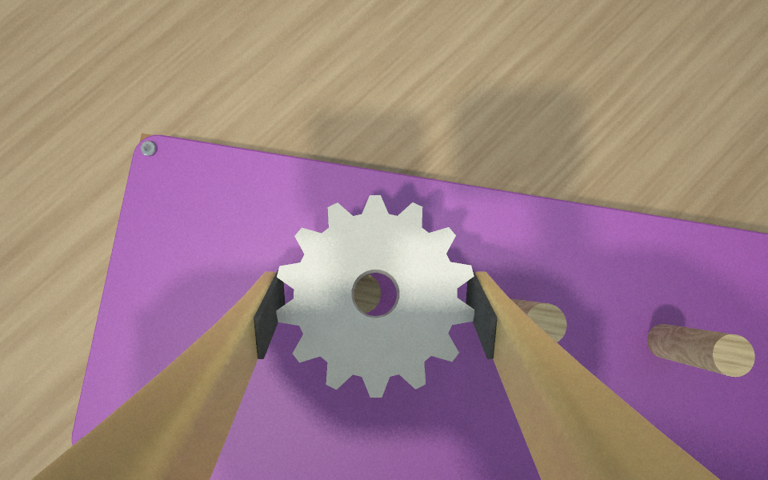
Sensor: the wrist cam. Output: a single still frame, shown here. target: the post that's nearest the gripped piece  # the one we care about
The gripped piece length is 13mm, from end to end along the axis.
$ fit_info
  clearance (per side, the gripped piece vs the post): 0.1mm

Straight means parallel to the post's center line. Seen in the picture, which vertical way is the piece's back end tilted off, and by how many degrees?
Up, 2°
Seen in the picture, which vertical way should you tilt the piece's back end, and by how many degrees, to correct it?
Down, 2°
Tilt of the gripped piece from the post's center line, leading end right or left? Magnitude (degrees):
0°
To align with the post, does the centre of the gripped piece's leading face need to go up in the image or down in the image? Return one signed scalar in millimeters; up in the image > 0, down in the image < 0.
0.2
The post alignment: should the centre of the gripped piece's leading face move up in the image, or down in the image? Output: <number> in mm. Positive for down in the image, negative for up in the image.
-0.2
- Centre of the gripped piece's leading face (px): (375, 294)
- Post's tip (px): (360, 293)
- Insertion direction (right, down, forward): [0.00, 0.09, 1.00]
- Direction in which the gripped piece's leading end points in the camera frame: [0.00, 0.13, 0.99]
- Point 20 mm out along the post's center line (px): (357, 295)
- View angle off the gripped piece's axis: 1°
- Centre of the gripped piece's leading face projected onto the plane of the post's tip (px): (375, 294)
